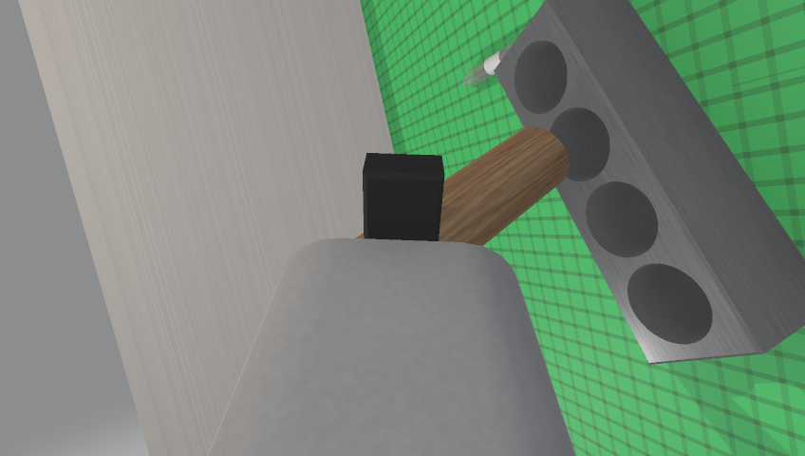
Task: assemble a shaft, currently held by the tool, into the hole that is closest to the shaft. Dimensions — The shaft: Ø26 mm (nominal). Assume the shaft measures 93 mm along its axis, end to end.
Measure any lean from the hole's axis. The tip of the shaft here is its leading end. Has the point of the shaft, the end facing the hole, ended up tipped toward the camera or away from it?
Away from it

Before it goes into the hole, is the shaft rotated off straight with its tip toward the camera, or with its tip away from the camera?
It's rotated with its tip away from the camera.

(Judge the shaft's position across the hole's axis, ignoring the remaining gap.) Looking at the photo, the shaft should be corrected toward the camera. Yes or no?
Yes

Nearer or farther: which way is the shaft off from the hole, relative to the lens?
Farther

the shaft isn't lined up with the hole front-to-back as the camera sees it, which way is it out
back, away from the camera

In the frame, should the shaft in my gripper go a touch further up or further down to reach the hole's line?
up

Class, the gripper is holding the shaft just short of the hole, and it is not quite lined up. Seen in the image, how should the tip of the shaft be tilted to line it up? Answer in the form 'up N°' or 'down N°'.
down 16°

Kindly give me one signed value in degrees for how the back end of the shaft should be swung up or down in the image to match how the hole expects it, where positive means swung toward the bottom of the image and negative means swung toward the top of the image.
-16°
